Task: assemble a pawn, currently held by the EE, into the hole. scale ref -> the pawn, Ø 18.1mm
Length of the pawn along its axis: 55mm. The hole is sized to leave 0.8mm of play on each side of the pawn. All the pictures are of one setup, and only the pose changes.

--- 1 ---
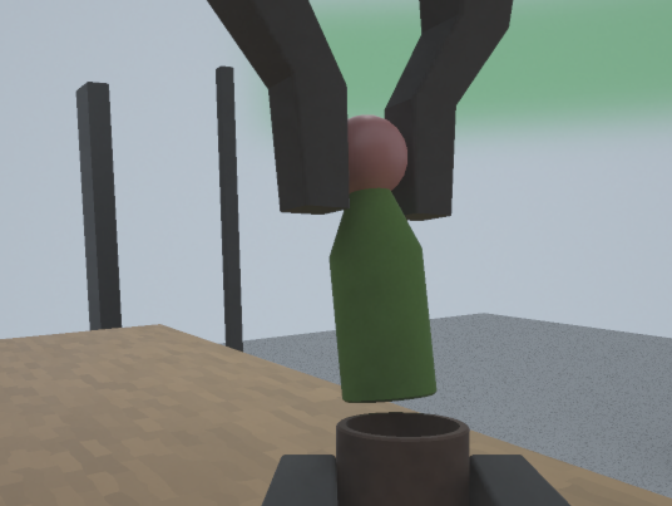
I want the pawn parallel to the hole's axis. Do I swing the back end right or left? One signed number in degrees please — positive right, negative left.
5.8

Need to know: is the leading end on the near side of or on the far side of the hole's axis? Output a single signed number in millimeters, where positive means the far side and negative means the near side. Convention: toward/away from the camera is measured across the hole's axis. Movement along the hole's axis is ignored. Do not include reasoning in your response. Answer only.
11.7

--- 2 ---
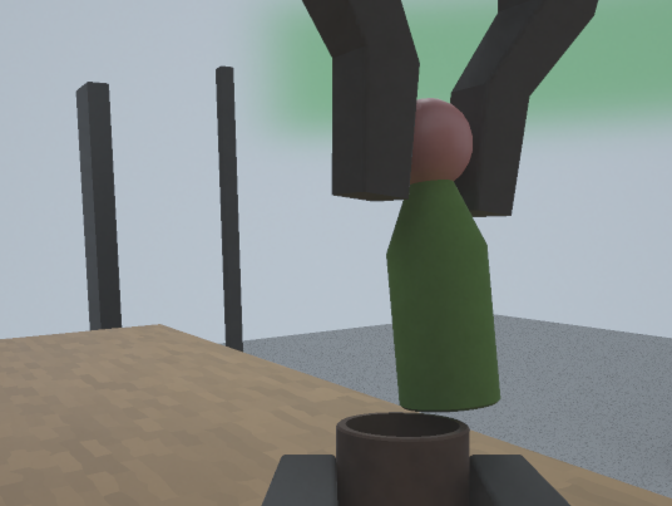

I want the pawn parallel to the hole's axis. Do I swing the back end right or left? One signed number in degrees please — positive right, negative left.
5.2

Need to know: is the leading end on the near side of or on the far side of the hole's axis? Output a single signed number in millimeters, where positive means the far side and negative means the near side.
5.8

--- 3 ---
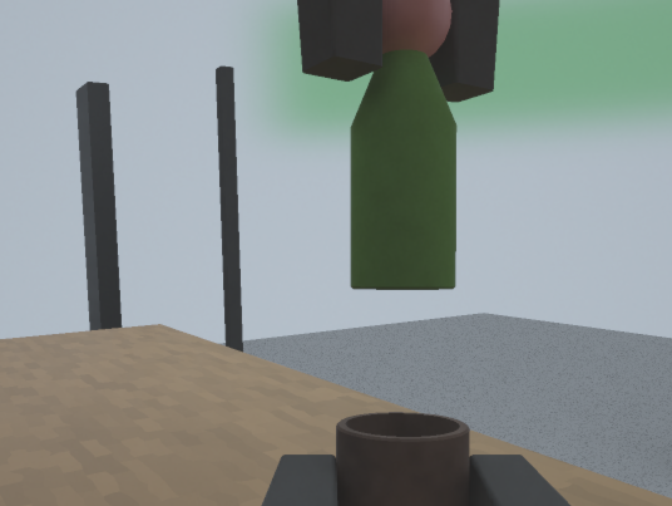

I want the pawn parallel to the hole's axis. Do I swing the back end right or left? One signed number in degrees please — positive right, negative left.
0.0

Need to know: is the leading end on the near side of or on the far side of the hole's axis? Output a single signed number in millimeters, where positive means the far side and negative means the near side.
0.0
